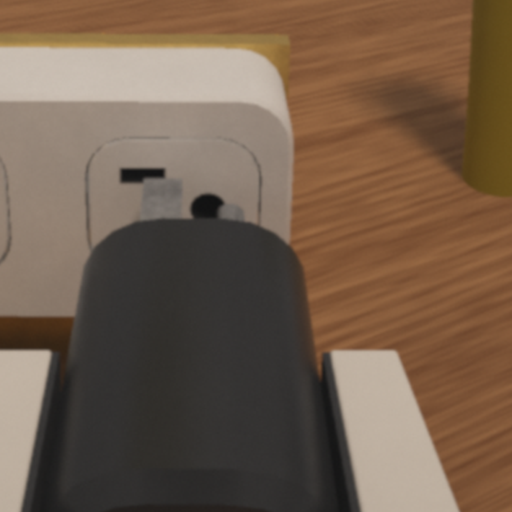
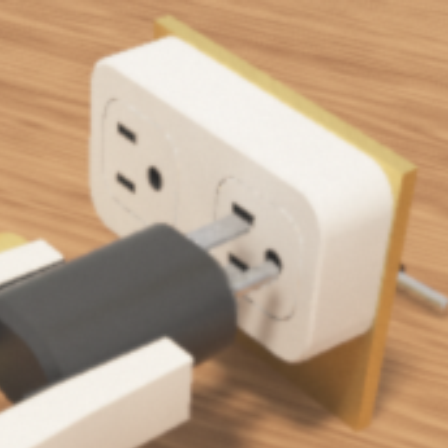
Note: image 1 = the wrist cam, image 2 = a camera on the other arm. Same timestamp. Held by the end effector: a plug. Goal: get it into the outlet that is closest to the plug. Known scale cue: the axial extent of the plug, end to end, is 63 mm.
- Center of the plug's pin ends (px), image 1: [194, 213]
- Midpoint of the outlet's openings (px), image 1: [173, 208]
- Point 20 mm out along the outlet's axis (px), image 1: [171, 283]
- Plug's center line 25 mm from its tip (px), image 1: [193, 319]
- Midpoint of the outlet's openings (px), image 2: [255, 250]
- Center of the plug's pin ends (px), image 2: [256, 257]
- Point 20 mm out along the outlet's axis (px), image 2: [184, 279]
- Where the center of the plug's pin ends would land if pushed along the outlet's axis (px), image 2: [266, 253]
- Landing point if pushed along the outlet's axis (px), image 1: [194, 203]

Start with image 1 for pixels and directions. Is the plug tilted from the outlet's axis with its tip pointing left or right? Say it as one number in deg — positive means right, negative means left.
+0.7

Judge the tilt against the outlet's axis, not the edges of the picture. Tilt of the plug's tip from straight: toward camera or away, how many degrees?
Toward, 2.8°

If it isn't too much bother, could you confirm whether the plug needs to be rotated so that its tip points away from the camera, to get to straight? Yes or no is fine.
Yes

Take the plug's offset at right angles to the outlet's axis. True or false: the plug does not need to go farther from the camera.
False

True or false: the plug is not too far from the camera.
True

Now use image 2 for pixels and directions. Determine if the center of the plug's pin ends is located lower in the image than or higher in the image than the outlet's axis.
Lower

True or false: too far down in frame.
True

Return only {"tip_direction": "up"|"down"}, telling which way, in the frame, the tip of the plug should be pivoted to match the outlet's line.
{"tip_direction": "down"}

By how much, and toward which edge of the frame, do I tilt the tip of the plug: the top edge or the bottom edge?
1.6° toward the bottom edge
